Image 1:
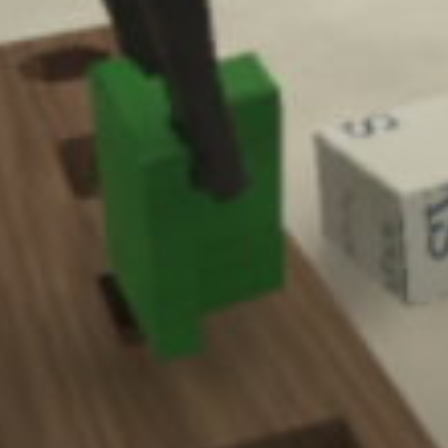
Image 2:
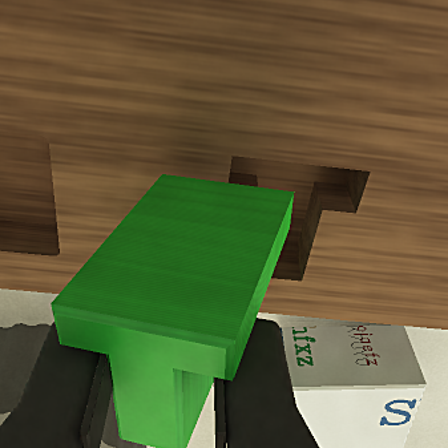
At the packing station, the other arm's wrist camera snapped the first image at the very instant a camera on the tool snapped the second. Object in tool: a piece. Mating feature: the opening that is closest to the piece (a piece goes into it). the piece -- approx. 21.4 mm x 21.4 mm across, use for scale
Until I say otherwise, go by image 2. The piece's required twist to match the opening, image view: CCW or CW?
CW

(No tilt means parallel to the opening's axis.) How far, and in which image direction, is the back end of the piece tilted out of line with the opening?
15° to the left

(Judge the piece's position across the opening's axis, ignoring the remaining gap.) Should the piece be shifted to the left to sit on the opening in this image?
No

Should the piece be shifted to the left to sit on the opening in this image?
No

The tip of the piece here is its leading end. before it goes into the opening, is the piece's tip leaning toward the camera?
no

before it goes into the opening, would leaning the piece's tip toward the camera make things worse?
no

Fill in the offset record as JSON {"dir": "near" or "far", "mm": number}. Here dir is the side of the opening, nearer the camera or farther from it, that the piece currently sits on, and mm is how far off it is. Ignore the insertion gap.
{"dir": "near", "mm": 2}

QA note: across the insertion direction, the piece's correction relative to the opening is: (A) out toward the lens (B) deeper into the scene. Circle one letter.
B

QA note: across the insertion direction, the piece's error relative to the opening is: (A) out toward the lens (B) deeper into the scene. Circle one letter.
A
